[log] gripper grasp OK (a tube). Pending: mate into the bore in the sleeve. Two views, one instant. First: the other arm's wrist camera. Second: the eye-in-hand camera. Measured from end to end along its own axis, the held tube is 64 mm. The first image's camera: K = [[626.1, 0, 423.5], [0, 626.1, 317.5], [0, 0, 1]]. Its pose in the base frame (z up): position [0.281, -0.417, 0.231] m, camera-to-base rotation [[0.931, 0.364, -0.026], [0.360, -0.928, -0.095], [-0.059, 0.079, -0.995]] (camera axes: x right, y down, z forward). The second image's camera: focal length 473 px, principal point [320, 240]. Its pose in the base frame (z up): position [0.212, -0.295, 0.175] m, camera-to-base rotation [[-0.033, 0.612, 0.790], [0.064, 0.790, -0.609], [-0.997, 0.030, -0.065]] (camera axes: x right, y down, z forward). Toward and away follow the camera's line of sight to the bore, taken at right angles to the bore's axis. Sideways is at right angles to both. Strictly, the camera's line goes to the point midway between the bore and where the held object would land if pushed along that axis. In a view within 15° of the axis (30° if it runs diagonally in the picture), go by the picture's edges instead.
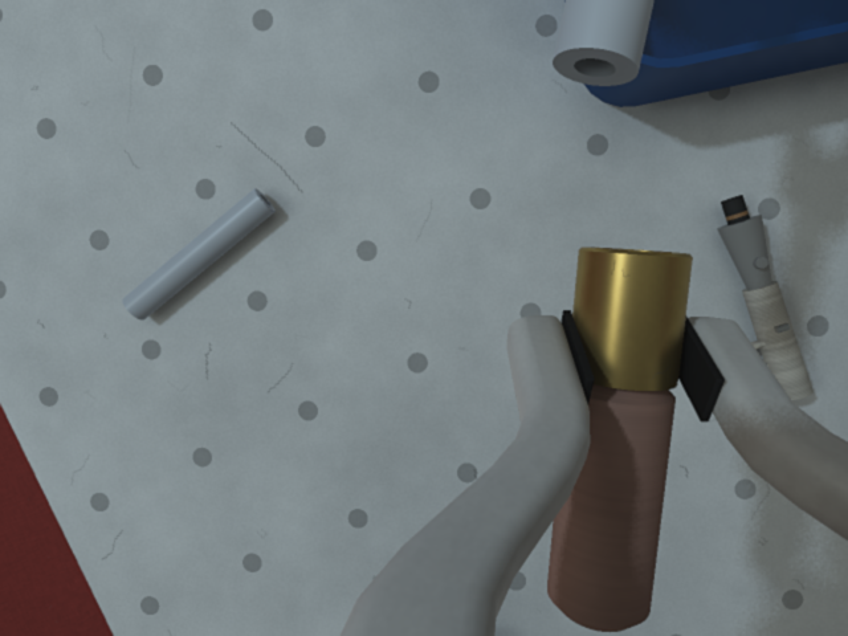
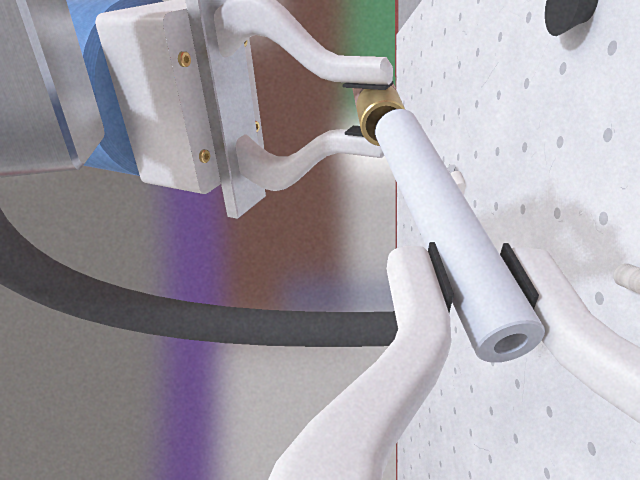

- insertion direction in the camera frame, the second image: [-0.01, -0.57, 0.82]
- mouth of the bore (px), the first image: [634, 250]
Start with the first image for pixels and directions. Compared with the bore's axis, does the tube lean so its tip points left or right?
left
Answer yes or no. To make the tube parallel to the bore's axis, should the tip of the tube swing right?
yes
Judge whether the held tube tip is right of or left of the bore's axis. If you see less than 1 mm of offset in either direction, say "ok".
left
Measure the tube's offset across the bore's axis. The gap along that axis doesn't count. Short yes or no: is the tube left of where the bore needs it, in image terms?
Yes
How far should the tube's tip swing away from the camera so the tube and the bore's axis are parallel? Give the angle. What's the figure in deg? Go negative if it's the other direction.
10
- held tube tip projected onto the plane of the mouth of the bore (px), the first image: [577, 246]
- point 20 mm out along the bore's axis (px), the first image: [651, 93]
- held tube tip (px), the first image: [594, 67]
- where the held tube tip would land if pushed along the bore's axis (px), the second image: [385, 99]
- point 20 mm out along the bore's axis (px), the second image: [393, 152]
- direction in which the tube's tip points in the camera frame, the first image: [-0.21, 0.98, 0.00]
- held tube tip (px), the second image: [396, 128]
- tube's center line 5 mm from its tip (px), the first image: [603, 29]
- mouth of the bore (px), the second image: [384, 124]
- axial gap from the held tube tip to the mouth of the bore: 22.7 mm
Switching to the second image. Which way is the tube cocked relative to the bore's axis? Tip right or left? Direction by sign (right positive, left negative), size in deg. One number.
-4
